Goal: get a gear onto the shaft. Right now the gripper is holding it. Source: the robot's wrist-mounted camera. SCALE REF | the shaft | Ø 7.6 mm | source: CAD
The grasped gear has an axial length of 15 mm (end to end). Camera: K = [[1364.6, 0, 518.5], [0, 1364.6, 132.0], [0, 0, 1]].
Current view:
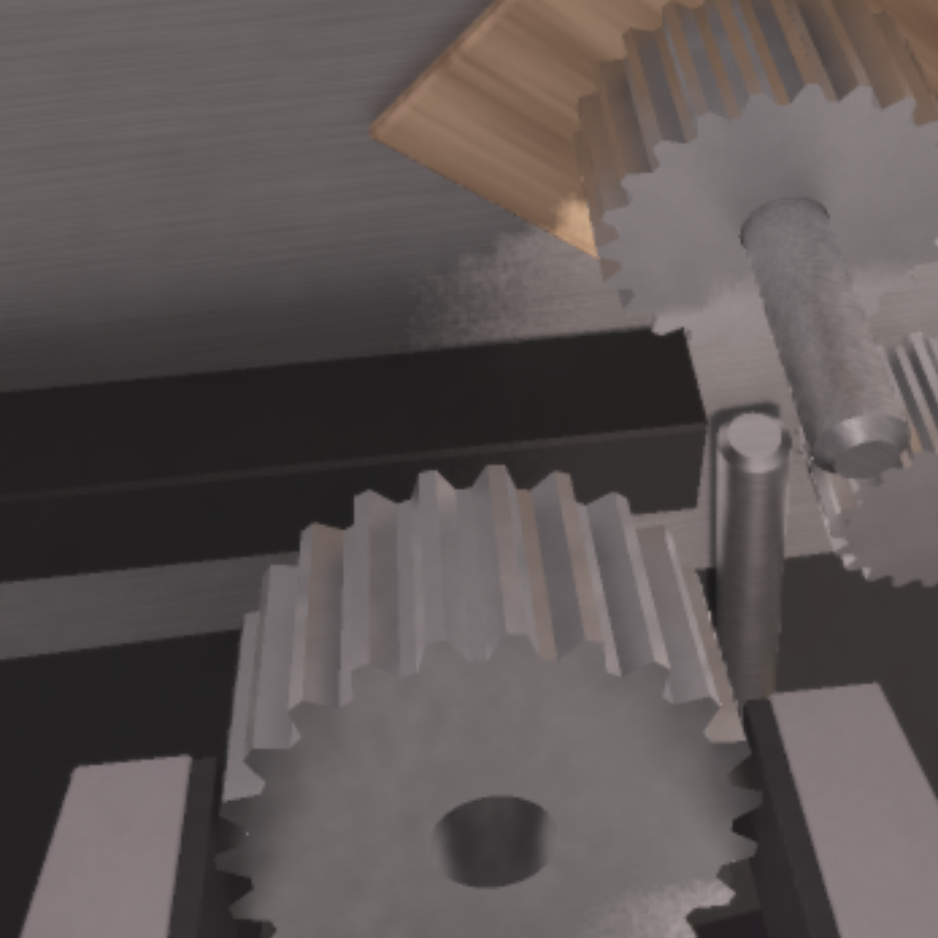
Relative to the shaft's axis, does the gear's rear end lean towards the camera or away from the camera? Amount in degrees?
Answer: 18° towards
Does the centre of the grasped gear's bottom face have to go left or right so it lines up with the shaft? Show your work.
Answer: Leading end at (477, 656), shaft at (866, 460)
Gap along the axis ≈ 9.2 mm
Pushed straight on, it lands at (466, 539)
Its miss has a component of 407.7 px left
Scale that way ≈ 13.42 px/mm
Offset = 407.7 / 13.42 = 30.4 mm
So: Right
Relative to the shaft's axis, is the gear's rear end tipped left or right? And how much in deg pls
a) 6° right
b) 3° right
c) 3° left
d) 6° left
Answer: b
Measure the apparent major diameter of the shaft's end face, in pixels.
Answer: 66
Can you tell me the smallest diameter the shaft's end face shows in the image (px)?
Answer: 35
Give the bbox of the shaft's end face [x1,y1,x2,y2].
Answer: [834, 441, 898, 479]
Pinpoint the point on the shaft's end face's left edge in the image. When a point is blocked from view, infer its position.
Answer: (834, 466)
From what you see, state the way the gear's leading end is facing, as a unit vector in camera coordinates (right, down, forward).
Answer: [-0.09, -0.41, 0.91]
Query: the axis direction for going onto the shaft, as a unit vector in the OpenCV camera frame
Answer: [-0.11, -0.67, 0.74]
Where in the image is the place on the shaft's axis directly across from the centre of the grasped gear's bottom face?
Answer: (906, 572)
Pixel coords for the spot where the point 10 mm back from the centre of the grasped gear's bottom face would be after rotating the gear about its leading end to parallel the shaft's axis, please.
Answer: (491, 802)
